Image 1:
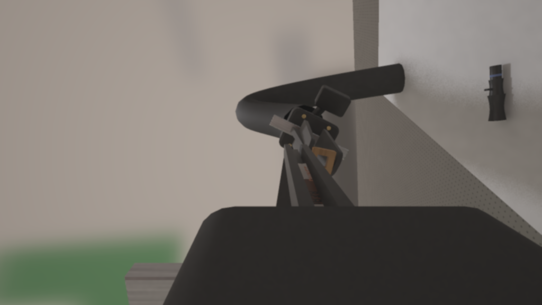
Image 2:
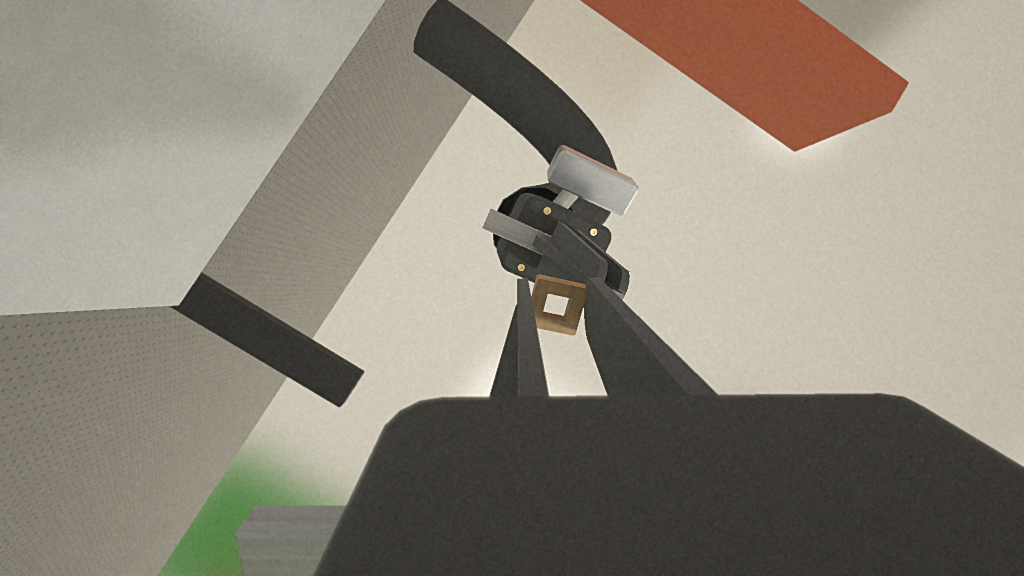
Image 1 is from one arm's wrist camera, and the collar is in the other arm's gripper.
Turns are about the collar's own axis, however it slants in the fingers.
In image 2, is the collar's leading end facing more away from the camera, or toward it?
away
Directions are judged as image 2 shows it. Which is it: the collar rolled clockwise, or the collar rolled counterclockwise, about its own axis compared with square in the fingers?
clockwise
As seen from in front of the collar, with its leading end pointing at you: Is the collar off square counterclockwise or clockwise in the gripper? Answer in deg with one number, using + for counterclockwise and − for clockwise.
+13
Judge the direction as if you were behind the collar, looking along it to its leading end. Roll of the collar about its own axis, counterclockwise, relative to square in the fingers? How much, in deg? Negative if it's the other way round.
-13
